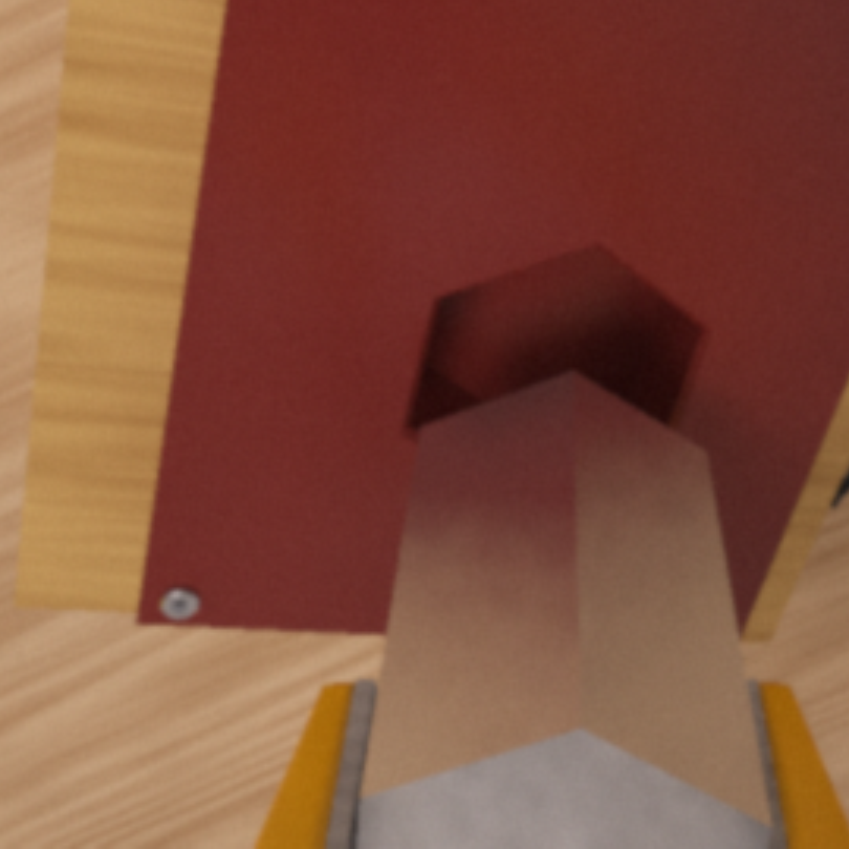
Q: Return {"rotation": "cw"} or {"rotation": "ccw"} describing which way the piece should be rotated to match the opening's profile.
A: {"rotation": "cw"}
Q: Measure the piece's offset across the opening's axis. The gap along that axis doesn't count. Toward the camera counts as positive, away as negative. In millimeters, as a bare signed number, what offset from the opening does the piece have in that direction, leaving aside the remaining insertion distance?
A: -7.8
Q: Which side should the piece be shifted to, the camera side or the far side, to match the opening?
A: The camera side, 7.8 mm.
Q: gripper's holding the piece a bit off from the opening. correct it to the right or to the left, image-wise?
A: to the right
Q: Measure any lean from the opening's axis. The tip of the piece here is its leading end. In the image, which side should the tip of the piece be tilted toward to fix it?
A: Left
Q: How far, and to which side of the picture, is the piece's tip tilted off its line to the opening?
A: 8° to the right
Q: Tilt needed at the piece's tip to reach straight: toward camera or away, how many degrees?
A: Toward, 4°
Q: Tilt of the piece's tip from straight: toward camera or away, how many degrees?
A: Away, 4°
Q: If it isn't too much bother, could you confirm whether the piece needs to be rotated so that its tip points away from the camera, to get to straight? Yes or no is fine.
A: No
